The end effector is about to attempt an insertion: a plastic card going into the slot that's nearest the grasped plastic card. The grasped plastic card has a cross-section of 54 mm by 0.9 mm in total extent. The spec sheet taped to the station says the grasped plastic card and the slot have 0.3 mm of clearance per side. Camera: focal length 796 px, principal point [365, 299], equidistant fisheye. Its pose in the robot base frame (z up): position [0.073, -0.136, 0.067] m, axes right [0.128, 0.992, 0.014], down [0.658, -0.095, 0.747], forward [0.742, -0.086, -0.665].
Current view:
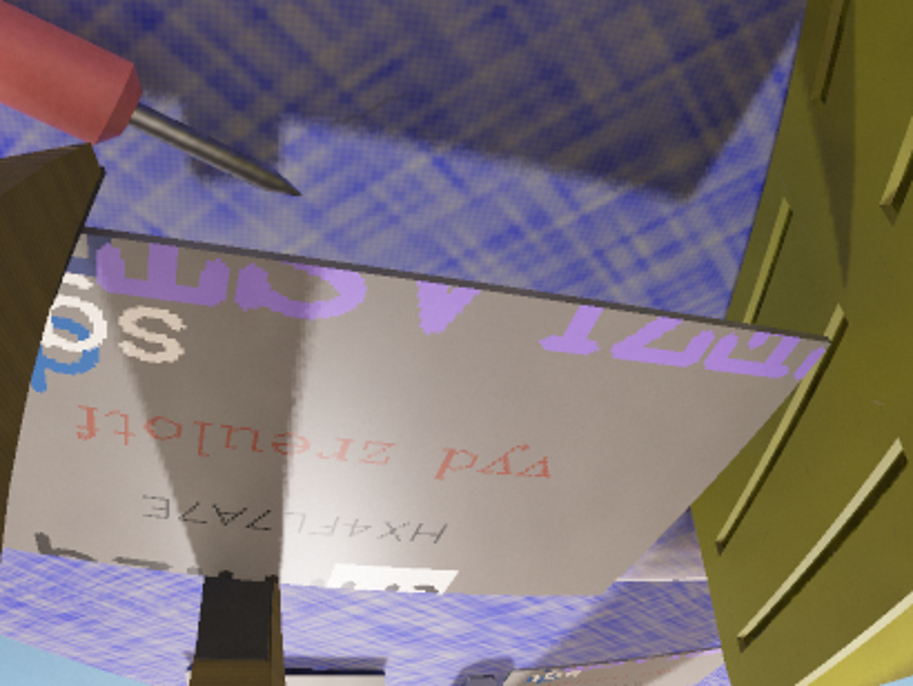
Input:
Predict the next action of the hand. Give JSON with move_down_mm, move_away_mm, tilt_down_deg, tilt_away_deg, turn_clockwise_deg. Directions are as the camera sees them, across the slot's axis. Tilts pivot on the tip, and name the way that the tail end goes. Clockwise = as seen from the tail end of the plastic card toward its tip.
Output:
{"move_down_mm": -2.8, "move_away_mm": 1.6, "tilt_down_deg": 8, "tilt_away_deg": 18, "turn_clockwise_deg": 4}
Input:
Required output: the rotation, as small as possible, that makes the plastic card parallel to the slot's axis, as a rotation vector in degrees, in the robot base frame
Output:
[0, 0, 20]
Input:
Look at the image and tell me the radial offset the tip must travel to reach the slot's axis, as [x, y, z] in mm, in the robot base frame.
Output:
[0.2, 0.0, -3.2]
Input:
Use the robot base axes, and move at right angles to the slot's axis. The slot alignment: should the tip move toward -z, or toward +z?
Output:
-z
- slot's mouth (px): [769, 458]
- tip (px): [699, 492]
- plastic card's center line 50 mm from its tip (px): [276, 462]
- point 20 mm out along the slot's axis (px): [618, 480]
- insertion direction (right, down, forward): [0.99, -0.10, -0.09]
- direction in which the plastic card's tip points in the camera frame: [0.97, 0.13, 0.18]
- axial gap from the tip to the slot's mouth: 10.4 mm
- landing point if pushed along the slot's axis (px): [777, 480]
